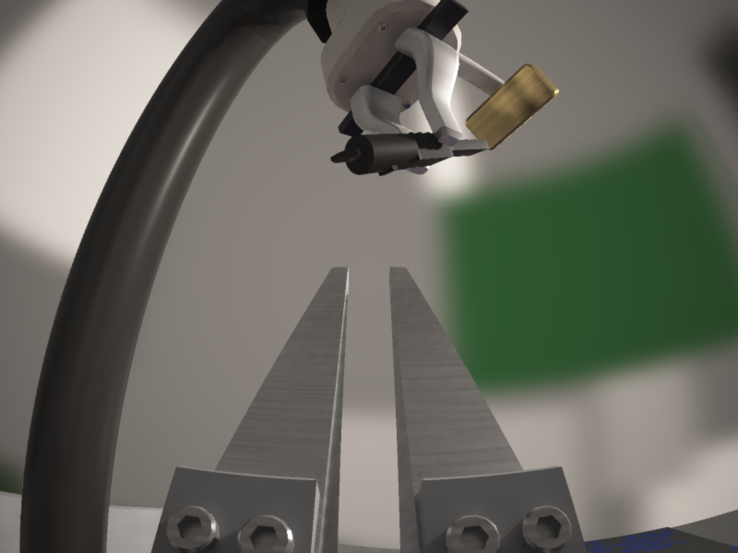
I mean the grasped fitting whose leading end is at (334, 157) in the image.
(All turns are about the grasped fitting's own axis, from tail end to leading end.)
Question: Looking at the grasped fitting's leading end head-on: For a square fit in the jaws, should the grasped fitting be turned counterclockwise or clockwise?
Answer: Counterclockwise
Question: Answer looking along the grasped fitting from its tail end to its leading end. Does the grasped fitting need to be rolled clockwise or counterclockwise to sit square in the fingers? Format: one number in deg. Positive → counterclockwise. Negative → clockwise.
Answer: -20
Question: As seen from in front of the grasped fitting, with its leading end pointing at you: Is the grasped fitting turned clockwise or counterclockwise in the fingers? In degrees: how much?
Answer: Clockwise, 20°
